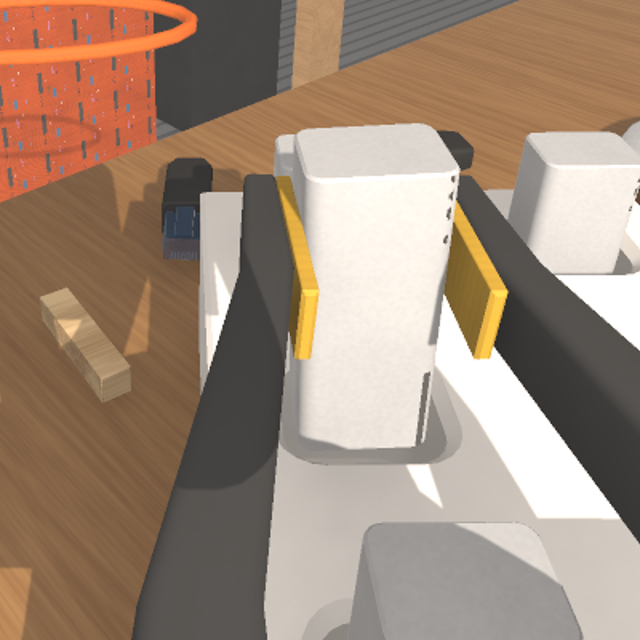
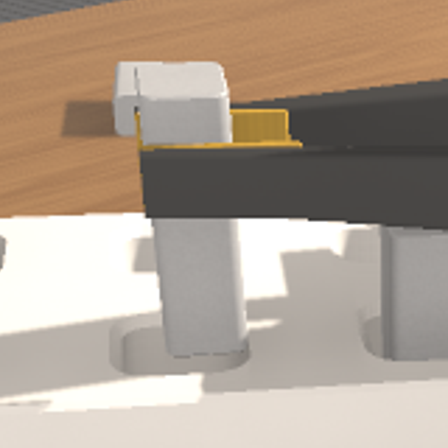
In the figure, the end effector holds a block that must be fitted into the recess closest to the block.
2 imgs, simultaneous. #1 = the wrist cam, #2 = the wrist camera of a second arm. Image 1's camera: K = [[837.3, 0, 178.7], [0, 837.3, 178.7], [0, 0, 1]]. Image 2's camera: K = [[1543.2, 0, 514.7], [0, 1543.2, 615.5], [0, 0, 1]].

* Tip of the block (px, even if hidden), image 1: (354, 414)
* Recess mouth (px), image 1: (360, 402)
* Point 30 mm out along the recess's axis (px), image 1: (381, 244)
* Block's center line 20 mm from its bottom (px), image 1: (361, 309)
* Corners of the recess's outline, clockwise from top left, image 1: (274, 358), (422, 357), (458, 453), (288, 454)
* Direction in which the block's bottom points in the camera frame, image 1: [0.05, 0.87, 0.49]
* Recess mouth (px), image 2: (179, 341)
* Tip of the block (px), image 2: (204, 333)
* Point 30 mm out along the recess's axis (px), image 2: (164, 177)
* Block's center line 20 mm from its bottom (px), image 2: (194, 226)
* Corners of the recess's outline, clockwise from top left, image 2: (120, 318), (232, 312), (241, 366), (121, 373)
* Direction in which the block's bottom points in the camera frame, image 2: [-0.03, 0.81, 0.58]
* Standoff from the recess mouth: 2 mm
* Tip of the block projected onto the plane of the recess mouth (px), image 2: (205, 344)
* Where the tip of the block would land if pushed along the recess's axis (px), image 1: (352, 425)
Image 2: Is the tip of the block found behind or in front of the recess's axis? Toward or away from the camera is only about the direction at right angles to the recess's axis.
In front
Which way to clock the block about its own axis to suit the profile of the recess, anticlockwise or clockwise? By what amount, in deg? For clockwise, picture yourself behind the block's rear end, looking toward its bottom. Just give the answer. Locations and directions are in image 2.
Clockwise, 0.7°
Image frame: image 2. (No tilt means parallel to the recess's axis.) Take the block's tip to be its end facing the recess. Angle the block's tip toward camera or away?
toward
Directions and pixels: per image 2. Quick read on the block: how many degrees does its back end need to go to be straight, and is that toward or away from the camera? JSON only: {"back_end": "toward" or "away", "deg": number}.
{"back_end": "away", "deg": 2.3}
